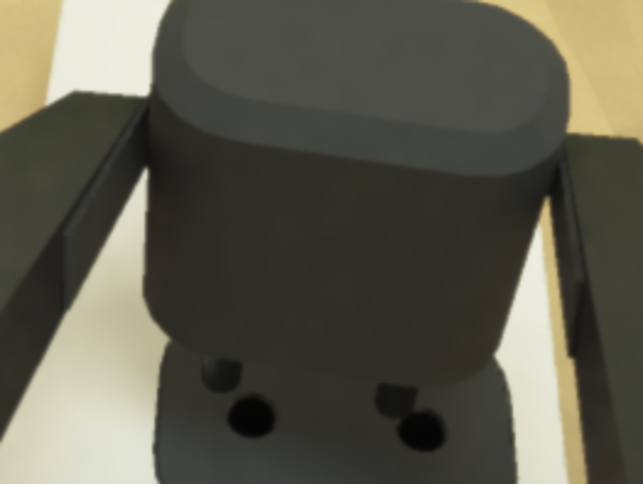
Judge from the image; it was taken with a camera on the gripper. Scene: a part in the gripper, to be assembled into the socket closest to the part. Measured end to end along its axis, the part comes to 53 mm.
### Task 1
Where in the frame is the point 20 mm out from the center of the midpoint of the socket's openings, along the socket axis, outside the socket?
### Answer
(365,313)
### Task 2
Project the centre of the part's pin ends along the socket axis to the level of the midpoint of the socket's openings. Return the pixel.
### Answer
(302,414)
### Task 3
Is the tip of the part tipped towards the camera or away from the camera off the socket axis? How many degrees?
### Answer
1° away
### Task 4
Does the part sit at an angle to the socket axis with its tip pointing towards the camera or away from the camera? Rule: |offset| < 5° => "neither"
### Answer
neither
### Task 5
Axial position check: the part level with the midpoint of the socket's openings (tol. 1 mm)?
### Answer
No
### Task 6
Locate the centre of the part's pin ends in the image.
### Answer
(307,392)
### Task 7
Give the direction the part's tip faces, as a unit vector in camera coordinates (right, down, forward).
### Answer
[-0.10, 0.67, 0.73]
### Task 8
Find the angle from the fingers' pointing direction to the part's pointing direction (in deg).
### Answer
62
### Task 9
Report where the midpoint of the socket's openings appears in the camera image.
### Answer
(337,422)
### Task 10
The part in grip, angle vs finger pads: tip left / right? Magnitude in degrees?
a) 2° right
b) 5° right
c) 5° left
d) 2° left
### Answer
c
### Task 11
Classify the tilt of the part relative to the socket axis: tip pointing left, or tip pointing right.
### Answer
Right
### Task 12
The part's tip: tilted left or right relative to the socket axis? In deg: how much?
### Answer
2° right
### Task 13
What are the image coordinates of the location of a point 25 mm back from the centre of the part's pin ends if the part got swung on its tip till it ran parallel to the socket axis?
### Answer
(340,247)
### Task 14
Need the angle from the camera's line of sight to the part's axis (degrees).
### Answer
34
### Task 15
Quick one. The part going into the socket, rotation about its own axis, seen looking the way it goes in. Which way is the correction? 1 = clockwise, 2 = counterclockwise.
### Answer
2
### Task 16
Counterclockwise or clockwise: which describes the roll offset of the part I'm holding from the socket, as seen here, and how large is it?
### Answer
Clockwise, 6°.
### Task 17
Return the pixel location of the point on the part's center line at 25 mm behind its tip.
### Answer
(331,250)
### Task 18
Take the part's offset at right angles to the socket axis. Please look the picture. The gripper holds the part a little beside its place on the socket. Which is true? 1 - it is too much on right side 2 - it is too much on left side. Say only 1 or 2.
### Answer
2
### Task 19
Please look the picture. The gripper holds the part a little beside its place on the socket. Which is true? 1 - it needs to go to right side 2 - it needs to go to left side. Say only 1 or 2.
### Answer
1
